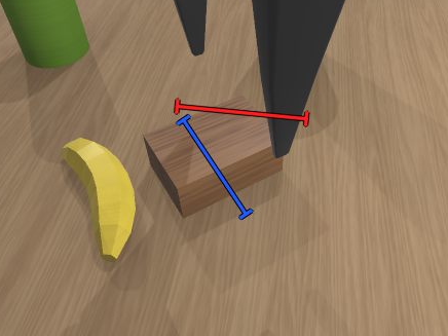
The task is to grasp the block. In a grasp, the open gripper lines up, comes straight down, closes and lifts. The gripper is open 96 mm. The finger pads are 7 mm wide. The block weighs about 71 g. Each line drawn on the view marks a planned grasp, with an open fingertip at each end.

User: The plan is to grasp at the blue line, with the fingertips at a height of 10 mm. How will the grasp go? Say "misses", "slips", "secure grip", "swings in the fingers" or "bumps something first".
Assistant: secure grip
